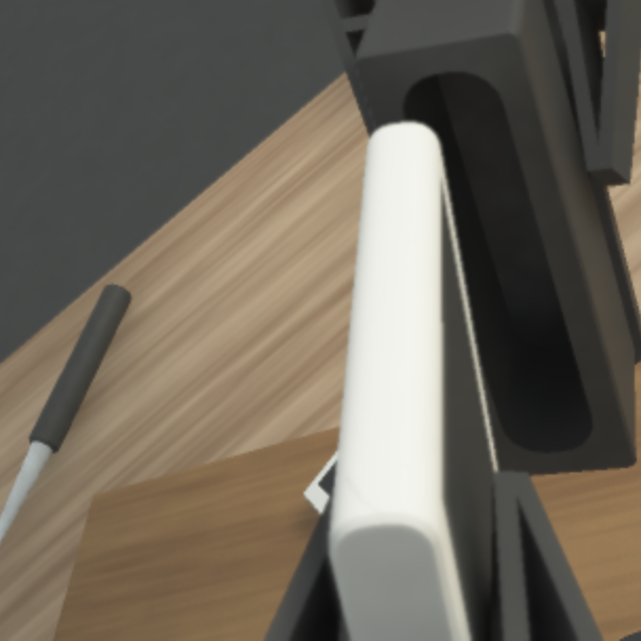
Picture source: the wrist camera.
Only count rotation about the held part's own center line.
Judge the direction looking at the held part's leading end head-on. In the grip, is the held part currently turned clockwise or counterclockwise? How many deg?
Clockwise, 9°
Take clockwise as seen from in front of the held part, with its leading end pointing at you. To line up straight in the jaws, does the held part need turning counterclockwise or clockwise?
Counterclockwise
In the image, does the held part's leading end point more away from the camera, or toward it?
Away
